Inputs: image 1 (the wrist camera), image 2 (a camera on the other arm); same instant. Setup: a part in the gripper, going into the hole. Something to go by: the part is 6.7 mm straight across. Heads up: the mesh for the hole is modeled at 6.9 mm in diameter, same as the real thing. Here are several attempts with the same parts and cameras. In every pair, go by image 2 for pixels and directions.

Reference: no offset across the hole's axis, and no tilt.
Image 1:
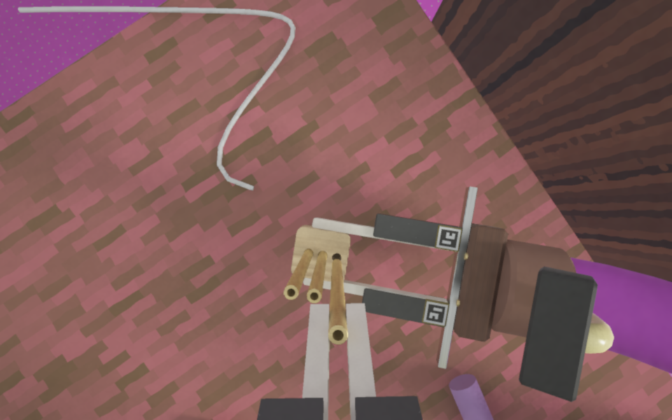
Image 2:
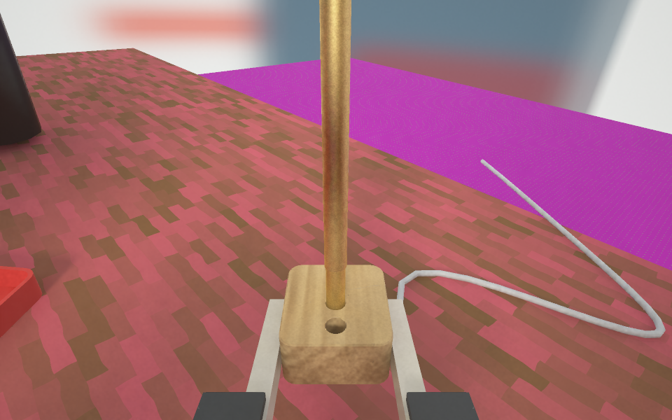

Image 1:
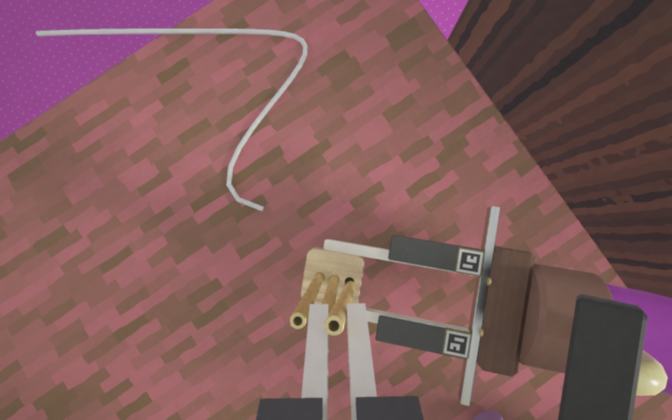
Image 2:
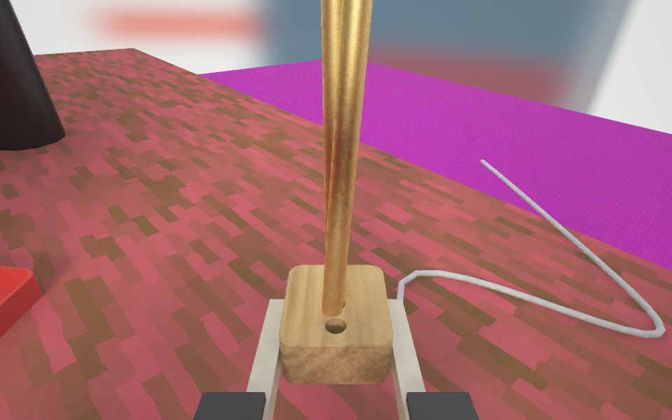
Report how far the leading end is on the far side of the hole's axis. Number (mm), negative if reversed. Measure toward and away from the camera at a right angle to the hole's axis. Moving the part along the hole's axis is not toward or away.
-1

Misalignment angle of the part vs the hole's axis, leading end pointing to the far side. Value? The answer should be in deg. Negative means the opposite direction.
-3.3

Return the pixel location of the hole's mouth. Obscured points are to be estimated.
[335, 325]
